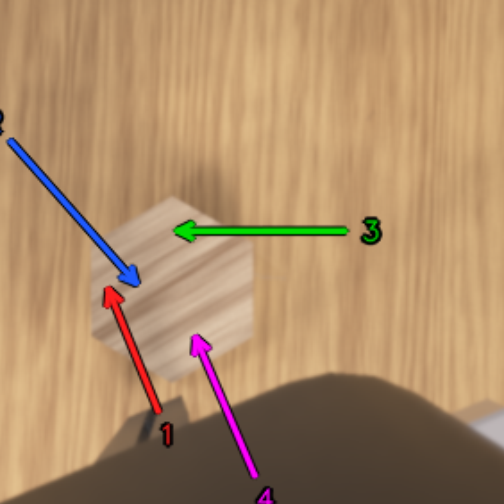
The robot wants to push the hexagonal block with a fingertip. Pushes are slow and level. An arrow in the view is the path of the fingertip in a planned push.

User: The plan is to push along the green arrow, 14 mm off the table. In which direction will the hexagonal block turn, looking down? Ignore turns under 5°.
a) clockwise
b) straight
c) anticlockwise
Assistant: c
